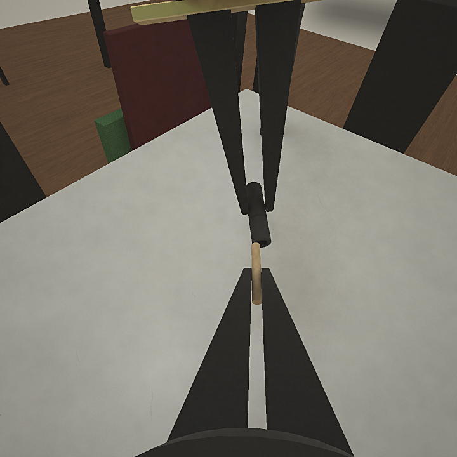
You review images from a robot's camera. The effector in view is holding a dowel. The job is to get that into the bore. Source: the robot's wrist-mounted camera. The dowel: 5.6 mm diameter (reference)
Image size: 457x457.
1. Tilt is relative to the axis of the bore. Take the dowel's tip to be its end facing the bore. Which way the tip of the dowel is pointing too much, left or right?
It points too much to the right.
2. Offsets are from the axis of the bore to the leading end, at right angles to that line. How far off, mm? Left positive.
4.2 mm
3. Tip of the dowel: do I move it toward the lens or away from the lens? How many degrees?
Toward the lens, 12°
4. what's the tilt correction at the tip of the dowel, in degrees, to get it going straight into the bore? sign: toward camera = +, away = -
+12°
